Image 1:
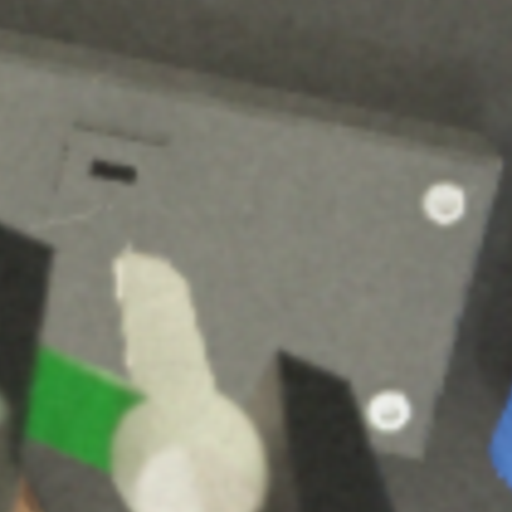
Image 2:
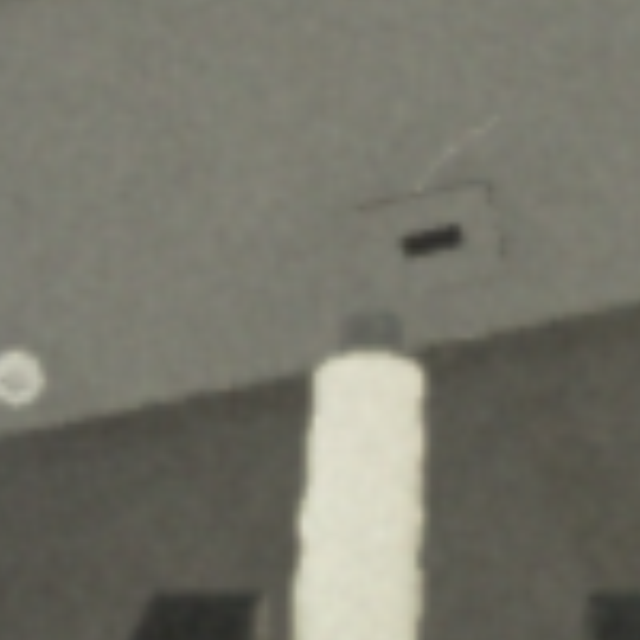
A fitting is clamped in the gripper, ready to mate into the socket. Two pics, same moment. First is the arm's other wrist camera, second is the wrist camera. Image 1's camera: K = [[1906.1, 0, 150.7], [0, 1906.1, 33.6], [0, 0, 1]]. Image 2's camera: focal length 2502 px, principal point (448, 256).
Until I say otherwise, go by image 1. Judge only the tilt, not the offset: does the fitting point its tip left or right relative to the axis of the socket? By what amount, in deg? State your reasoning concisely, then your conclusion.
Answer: Tip at (145, 252)
50 mm back along its center line: (180, 424)
If it were straight, that would be at (159, 473)
The difference has a component of 22.8 px right
At about 14.11 px/mm, that's 22.8 / 14.11 = 1.6 mm
Its rear end leans asin(1.6 / 50) = 2° that way, so its tip points left
=> 2° left

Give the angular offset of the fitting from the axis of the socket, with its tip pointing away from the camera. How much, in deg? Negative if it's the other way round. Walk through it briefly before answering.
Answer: If it were straight, the fitting would be seen about 18° from end-on
It's seen about 14° from end-on
Its rear end leans 18 - 14 = 4° toward the camera, so its tip points away from the camera
=> 4

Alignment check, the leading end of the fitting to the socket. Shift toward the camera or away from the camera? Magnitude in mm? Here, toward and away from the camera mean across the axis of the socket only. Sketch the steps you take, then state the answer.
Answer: Image 1: tip at (145, 252), socket at (112, 171)
Image 2: tip at (373, 316), socket at (431, 241)
Let g be the gap along the axis, d the offset away from image 1's camera, and s the offset to the right in image 1
s ≈ 3.0 mm
In image 1 it looks 7.8 mm out along the axis: 0.27 g + 0.96 d - 0.03 s = 7.8
In image 2 it looks 5.4 mm out along the axis: 0.34 g - 0.82 d + 0.46 s = 5.4
Solving: g = 18.9 mm, d = 2.9 mm
=> 2.9 mm toward
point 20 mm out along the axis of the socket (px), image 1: (113, 228)
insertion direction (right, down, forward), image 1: [-0.02, -0.20, 0.98]
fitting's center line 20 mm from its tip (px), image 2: (365, 452)
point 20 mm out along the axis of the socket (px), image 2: (429, 336)
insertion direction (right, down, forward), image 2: [0.00, -0.35, 0.94]
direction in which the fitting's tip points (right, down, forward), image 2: [0.00, -0.42, 0.91]
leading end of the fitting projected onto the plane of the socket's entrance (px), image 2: (380, 228)
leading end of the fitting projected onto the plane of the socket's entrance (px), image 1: (142, 196)
